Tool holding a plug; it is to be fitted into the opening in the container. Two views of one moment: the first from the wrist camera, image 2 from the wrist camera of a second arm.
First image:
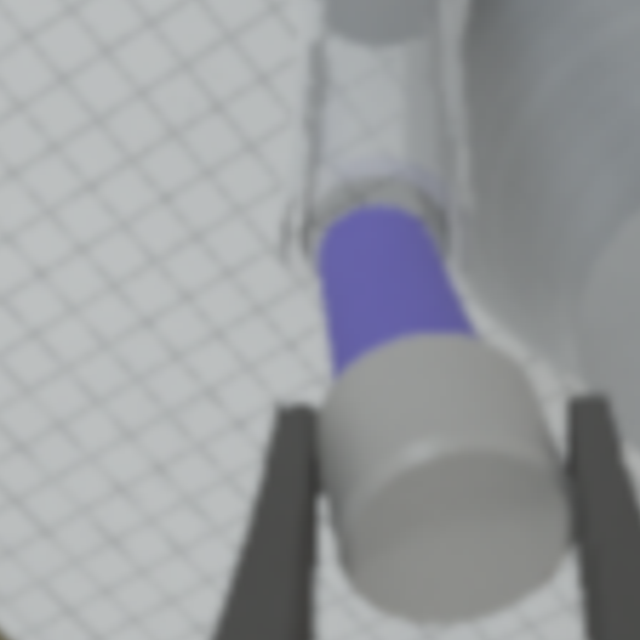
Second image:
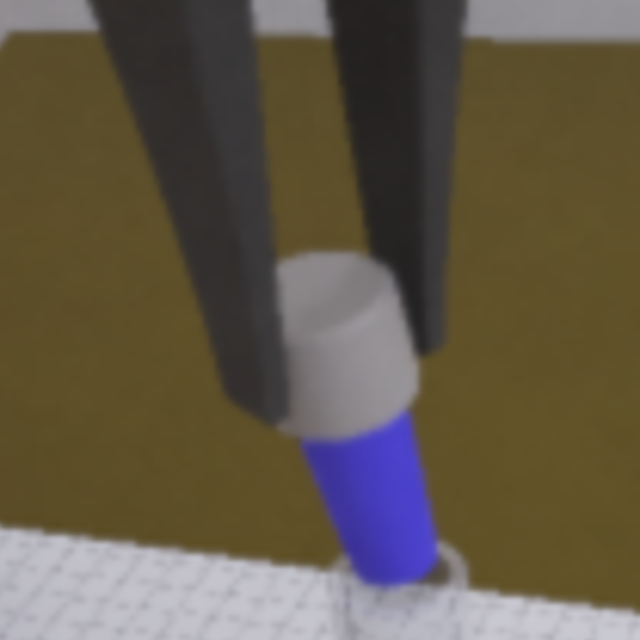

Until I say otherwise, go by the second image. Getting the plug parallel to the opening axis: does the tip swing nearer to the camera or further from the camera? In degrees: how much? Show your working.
If it were straight, the plug would be seen about 54° from end-on
It's seen about 50° from end-on
Its rear end leans 54 - 50 = 4° nearer to the camera, so its tip points further from the camera
Final answer: Nearer, 4°
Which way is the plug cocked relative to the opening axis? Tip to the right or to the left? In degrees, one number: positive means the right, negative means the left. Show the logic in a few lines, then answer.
Tip at (395, 558)
30 mm back along its center line: (340, 382)
If it were straight, that would be at (371, 366)
The difference has a component of 33.0 px to the left
At about 8.19 px/mm, that's 33.0 / 8.19 = 4.0 mm
Its rear end leans asin(4.0 / 30) = 8° that way, so its tip points to the right
Final answer: 8
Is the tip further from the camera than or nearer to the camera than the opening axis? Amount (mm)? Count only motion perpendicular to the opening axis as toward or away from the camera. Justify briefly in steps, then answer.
The second image: tip at (395, 558), opening at (397, 576)
The first image: tip at (375, 256), opening at (376, 241)
Let g be the gap along the axis, d the offset away from the second image's camera, and s the offset to the right in the second image
s ≈ 0.0 mm
In the second image it looks 2.4 mm out along the axis: 0.81 g + 0.59 d = 2.4
In the first image it looks 0.0 mm across the axis (right is positive): -0.52 d - 0.85 s = 0.0
Solving: g = 3.0 mm, d = 0.0 mm
Final answer: 0.0 mm
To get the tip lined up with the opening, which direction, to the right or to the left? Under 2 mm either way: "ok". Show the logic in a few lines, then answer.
Tip at (395, 558), opening at (397, 576)
Gap along the axis ≈ 2.9 mm
Pushed straight in, it lands at (397, 576)
Its miss has a component of 0.1 px to the right
Scale that way ≈ 7.5 px/mm
Offset = 0.1 / 7.5 = 0.0 mm
Final answer: ok
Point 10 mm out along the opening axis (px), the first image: (375, 295)
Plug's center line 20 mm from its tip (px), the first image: (410, 372)
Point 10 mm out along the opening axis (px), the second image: (389, 516)
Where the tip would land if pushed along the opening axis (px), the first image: (375, 241)
